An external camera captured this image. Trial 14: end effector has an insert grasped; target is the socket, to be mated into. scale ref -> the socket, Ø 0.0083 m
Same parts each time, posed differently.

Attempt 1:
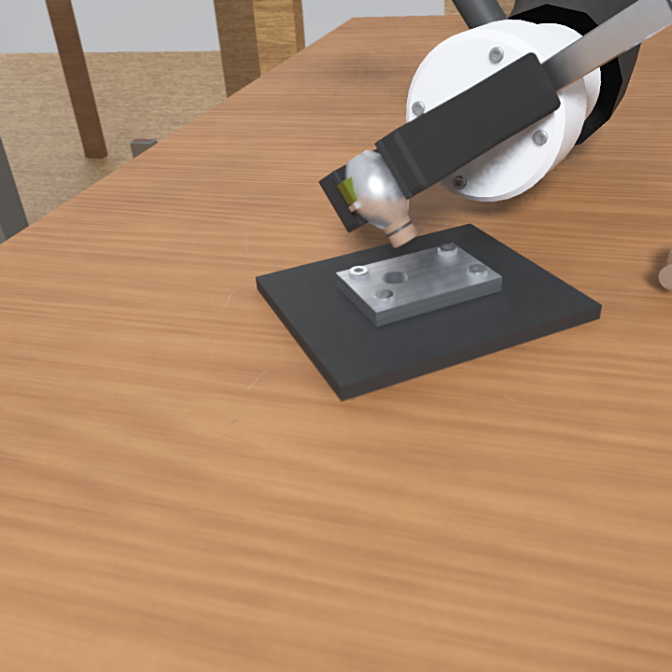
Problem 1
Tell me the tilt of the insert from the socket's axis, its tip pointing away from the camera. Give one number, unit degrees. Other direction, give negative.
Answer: -20
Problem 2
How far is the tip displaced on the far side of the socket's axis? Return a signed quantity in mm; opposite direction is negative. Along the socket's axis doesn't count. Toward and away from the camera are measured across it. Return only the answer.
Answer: -18
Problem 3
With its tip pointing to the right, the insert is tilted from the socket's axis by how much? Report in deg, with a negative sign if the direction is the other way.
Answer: 29
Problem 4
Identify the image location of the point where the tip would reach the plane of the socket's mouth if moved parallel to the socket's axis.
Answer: x=406, y=305

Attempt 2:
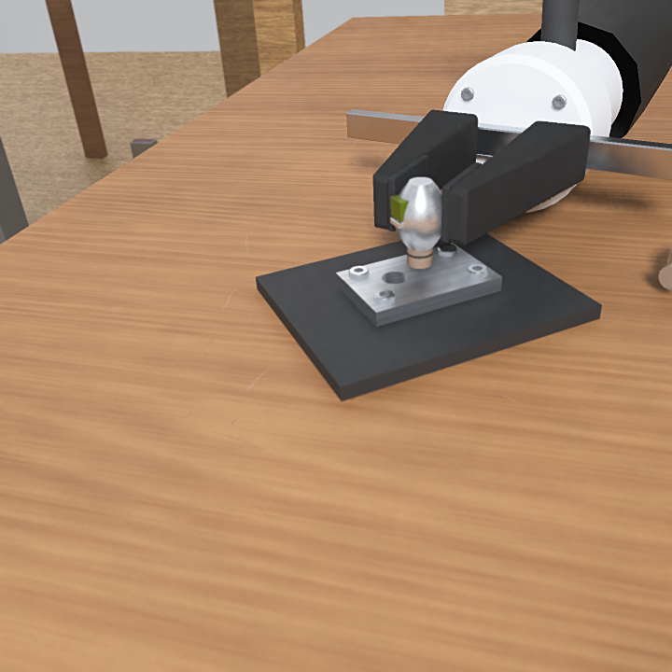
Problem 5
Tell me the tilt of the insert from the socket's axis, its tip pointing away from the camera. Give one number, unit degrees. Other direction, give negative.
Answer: 0
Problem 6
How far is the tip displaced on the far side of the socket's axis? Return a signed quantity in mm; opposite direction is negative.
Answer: 1
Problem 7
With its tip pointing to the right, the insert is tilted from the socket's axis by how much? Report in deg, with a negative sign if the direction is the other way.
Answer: 0
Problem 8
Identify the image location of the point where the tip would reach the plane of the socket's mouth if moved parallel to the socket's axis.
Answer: x=419, y=275

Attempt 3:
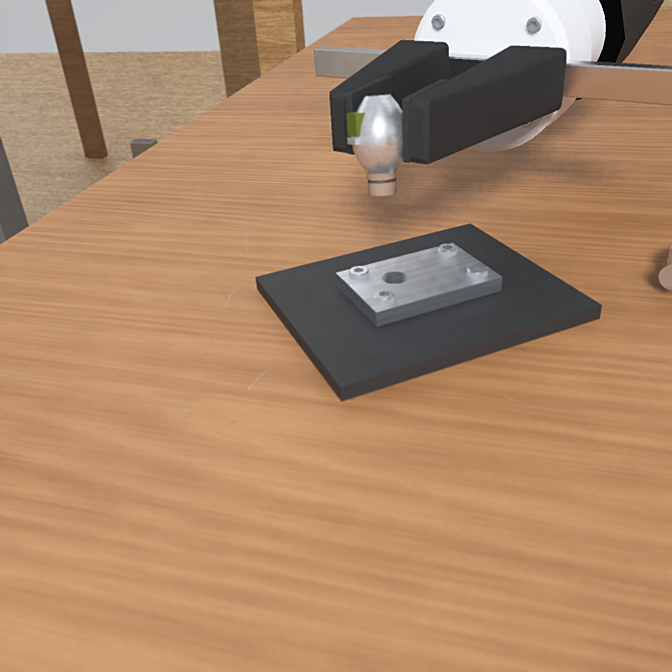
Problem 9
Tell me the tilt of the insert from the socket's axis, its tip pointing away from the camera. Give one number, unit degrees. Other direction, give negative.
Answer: -12
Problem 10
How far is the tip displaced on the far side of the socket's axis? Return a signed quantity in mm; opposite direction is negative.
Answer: -5
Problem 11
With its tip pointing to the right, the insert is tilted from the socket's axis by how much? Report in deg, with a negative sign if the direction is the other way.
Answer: 1
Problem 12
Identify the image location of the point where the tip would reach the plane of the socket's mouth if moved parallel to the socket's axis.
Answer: x=384, y=286

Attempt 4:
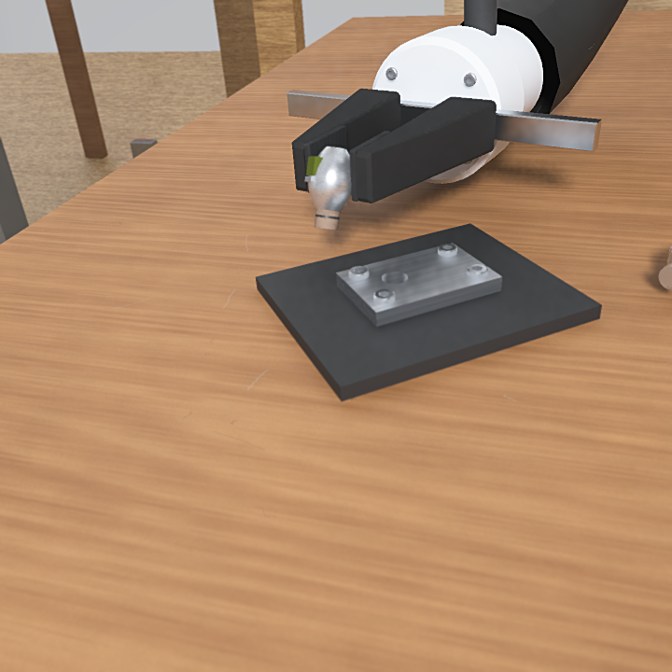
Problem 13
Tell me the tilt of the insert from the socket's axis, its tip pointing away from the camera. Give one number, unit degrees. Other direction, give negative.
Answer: -24
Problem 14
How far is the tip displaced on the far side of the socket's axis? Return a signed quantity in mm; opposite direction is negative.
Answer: 23
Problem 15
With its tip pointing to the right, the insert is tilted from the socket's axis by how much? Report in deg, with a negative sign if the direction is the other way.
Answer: -10
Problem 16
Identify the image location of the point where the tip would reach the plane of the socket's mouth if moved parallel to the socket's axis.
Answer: x=327, y=249

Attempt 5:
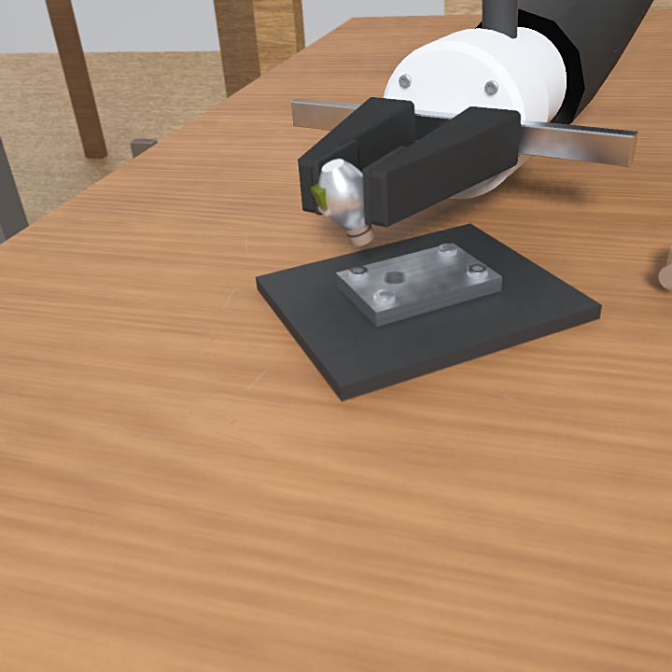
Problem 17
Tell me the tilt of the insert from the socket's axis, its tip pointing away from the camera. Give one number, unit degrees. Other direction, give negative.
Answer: 6
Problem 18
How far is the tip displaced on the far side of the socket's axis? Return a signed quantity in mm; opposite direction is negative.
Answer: 7
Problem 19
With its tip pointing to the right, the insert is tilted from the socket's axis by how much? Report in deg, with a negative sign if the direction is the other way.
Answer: 17
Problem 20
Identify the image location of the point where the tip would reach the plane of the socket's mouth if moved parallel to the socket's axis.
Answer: x=364, y=268

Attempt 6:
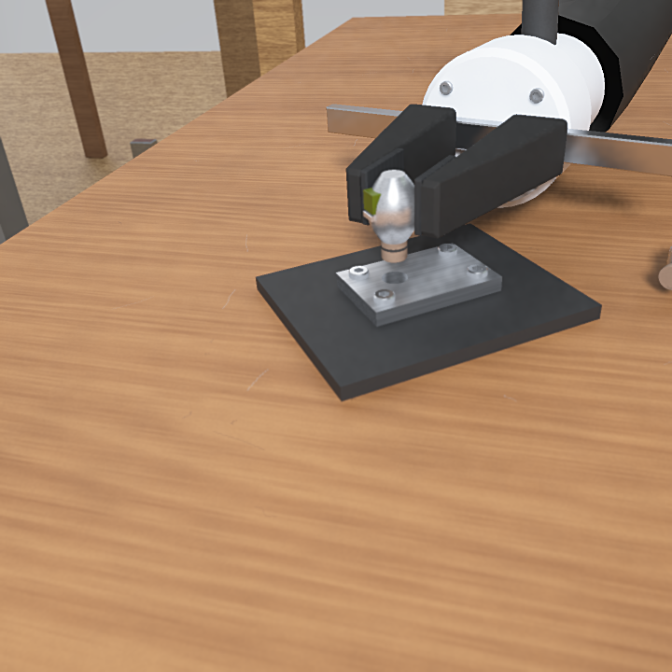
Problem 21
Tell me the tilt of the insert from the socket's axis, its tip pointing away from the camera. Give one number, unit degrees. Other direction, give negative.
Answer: 0
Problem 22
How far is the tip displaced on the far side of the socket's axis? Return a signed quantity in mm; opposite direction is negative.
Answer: 0
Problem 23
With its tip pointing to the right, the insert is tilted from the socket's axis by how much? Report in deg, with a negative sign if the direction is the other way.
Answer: 0
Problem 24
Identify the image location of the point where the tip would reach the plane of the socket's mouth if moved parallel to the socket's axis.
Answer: x=394, y=277

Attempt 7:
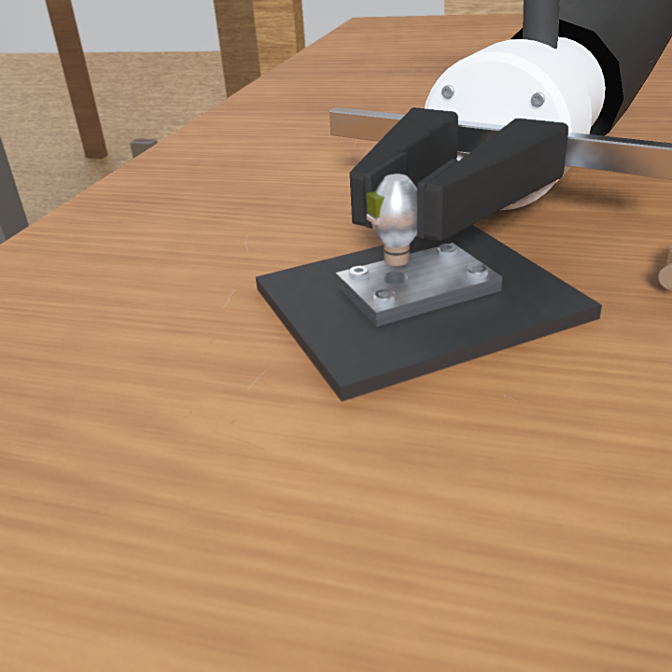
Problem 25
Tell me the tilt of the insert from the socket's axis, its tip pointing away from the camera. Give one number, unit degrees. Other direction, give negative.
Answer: -2
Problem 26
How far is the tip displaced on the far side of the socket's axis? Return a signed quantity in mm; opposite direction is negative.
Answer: 1
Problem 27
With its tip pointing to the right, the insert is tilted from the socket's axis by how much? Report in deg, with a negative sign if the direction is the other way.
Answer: 0
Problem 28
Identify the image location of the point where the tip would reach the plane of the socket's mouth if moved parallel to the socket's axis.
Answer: x=397, y=275

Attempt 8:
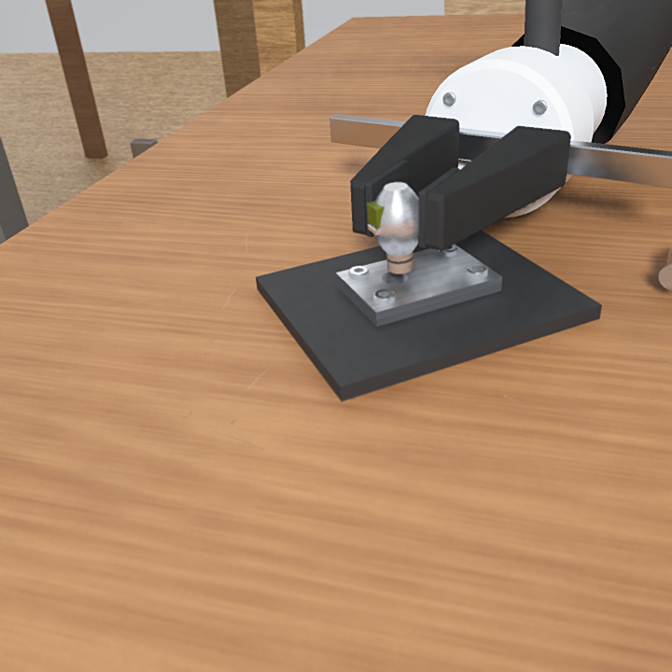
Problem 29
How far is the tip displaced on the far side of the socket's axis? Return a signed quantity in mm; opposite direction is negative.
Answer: -1
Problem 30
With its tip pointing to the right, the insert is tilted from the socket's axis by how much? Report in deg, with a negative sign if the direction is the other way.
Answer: 2
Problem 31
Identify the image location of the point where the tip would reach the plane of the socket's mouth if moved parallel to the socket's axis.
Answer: x=400, y=279
